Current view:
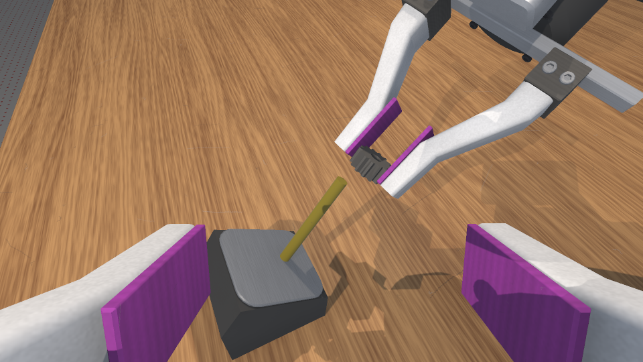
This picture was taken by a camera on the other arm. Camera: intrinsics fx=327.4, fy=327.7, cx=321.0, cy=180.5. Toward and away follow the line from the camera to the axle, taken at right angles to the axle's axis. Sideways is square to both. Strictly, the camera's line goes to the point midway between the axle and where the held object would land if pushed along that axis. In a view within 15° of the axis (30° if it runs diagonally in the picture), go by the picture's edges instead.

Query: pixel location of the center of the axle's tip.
(342, 180)
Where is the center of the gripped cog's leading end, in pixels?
(366, 171)
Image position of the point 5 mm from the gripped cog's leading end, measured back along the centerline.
(371, 164)
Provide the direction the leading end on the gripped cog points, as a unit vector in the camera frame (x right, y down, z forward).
[-0.52, 0.73, 0.43]
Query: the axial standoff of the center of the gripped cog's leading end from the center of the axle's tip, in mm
8.7
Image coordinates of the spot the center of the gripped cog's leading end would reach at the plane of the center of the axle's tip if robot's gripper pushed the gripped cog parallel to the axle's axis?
(356, 182)
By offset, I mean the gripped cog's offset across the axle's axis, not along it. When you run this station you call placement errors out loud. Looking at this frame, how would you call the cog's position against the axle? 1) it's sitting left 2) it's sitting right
2
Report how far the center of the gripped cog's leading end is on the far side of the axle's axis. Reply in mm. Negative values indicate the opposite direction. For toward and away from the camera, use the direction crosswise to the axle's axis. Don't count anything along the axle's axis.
9.8
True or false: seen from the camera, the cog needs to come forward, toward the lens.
True
